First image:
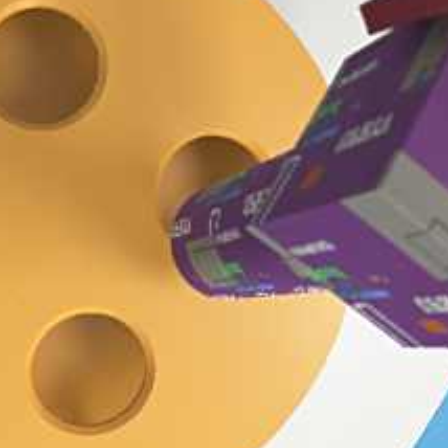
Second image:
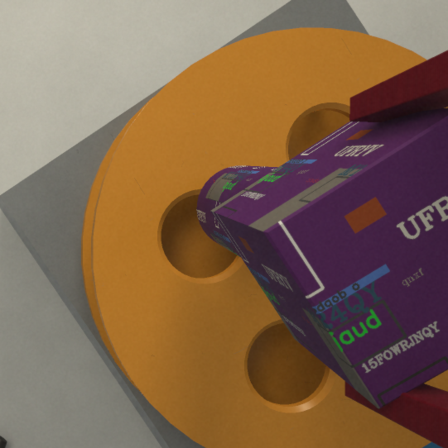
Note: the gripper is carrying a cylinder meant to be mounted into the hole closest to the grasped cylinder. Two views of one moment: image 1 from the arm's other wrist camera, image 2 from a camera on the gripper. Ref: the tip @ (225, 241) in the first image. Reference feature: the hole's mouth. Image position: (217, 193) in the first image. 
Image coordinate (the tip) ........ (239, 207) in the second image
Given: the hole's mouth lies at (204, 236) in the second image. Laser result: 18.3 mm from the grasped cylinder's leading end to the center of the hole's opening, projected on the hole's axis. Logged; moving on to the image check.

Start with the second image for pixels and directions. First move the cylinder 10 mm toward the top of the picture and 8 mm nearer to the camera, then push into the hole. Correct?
No. That move goes the wrong way. Swing the cylinder's back end 7 degrees toward the top of the picture and 7 degrees further from the camera, pivoting on its tip. Move the cylinder 10 mm toward the bottom of the picture and 8 mm nearer to the camera. Then push it straight in.
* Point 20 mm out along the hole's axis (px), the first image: (238, 195)
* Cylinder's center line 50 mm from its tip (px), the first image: (304, 221)
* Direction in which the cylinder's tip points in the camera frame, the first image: [-0.11, 0.16, 0.98]
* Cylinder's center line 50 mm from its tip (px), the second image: (281, 220)
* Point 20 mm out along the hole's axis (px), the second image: (221, 236)
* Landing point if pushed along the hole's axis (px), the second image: (222, 209)
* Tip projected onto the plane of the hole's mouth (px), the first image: (206, 237)
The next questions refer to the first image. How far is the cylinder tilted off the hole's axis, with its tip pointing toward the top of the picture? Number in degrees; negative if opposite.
-10
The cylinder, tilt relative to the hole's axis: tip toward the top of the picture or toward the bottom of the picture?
Down
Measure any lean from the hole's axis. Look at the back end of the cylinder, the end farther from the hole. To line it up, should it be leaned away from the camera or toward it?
Toward it
